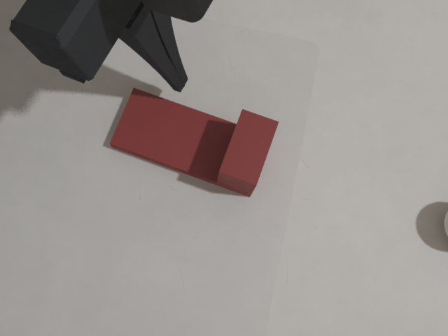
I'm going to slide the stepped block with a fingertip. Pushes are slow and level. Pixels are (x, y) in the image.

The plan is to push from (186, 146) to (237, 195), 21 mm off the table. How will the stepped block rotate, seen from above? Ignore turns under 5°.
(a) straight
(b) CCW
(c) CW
b
